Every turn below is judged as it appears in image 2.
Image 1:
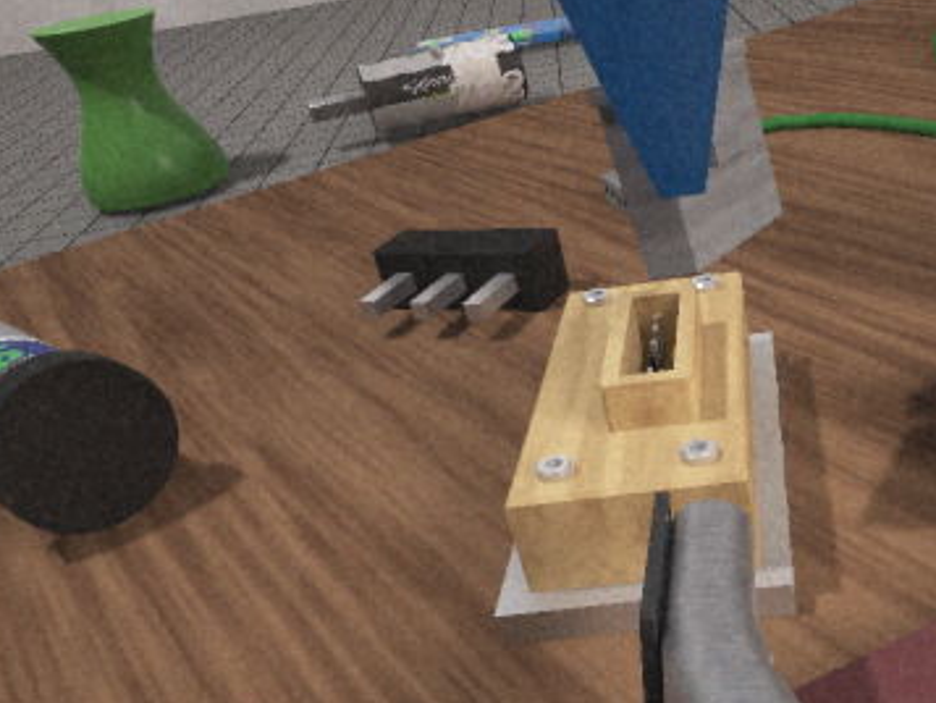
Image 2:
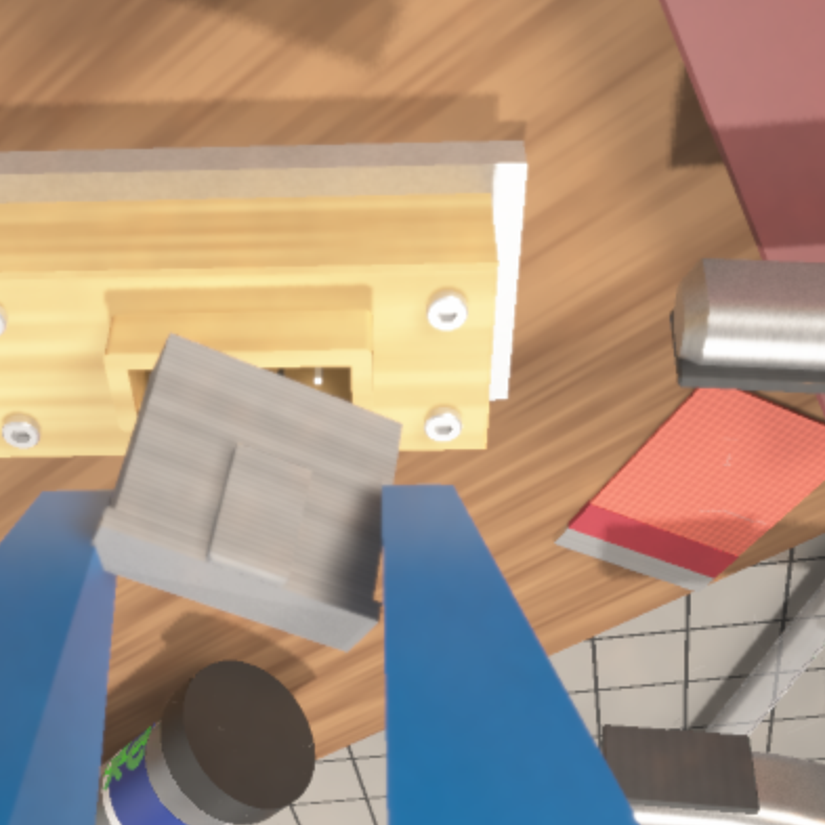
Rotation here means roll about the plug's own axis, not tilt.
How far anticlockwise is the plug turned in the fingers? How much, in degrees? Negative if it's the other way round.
-25
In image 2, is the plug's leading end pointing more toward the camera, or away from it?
away
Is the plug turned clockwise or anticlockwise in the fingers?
clockwise
